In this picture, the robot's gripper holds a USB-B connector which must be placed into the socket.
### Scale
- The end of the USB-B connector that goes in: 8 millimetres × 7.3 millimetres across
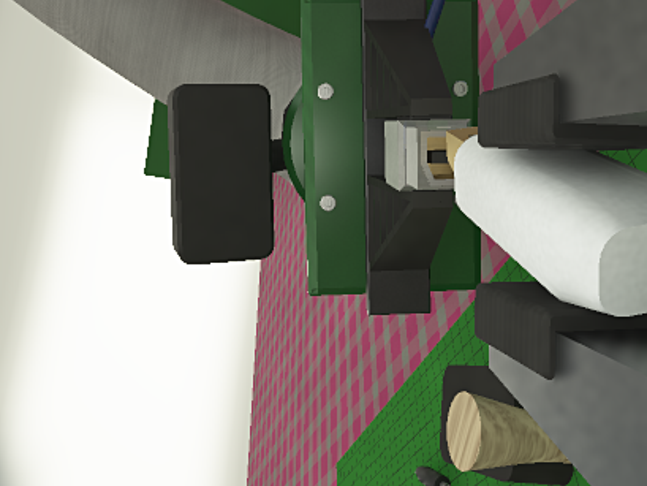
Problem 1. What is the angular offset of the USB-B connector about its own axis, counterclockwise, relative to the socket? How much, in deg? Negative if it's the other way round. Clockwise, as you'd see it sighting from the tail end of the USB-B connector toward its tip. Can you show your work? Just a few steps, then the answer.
Across its tip, its midline runs from (471, 126) to (473, 173)
Matched to the socket, that would run from (473, 126) to (470, 173)
So it's rolled about 6° counterclockwise
Final answer: 6
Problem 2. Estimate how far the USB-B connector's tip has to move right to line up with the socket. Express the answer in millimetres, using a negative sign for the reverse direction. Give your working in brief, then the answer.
Tip at (472, 150), socket at (449, 158)
Gap along the axis ≈ 23.8 mm
Pushed straight in, it lands at (438, 145)
Its miss has a component of 11.2 px left
Scale that way ≈ 5.31 px/mm
Offset = 11.2 / 5.31 = 2.1 mm
Final answer: 2.1
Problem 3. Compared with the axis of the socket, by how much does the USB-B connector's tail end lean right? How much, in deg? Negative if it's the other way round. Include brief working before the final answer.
Tip at (472, 150)
30 mm back along its center line: (575, 216)
If it were straight, that would be at (546, 160)
The difference has a component of 33.4 px right
At about 9.21 px/mm, that's 33.4 / 9.21 = 3.6 mm
Its tail end leans asin(3.6 / 30) = 7° that way, so its tip points left
Final answer: 7
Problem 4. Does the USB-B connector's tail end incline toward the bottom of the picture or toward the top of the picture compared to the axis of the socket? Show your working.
Tip at (472, 150)
30 mm back along its center line: (575, 216)
If it were straight, that would be at (546, 160)
The difference has a component of 57.4 px toward the bottom of the picture
At about 9.39 px/mm, that's 57.4 / 9.39 = 6.1 mm
Its tail end leans asin(6.1 / 30) = 12° that way, so its tip points toward the top of the picture
Final answer: Down
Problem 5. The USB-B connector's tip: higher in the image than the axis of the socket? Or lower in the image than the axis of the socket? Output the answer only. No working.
Higher
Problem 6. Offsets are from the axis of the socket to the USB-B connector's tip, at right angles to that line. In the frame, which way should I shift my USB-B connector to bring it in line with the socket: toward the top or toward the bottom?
bottom
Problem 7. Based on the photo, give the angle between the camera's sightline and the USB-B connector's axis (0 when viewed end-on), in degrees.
26
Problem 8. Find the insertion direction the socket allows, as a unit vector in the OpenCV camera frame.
[-0.06, -0.06, 1.00]
